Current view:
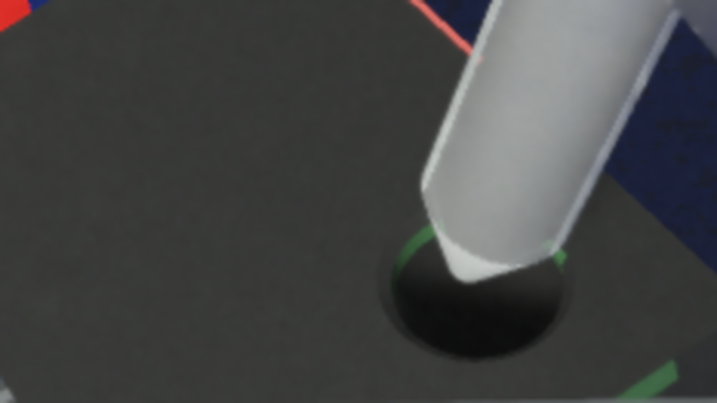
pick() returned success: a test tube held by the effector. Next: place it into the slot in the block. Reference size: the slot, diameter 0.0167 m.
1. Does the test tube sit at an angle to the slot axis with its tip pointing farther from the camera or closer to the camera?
Farther
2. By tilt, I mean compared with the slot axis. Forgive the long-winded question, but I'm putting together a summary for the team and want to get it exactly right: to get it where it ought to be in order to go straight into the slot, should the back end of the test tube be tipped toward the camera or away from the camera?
Away
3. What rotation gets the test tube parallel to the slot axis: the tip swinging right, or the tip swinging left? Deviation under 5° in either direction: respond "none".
Right
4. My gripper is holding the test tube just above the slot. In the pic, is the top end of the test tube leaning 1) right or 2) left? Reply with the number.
1
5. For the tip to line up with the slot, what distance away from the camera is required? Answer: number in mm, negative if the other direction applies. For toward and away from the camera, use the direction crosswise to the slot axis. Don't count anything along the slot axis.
-1
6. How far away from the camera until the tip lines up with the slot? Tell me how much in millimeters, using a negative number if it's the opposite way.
-1
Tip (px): [466, 265]
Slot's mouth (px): [474, 276]
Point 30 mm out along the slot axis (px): [419, 90]
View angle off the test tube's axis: 34°
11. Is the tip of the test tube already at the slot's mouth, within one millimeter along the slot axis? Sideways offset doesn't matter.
Yes
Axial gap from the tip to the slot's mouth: 1 mm
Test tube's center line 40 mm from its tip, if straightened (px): [389, 8]
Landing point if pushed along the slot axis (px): [467, 270]
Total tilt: 22°
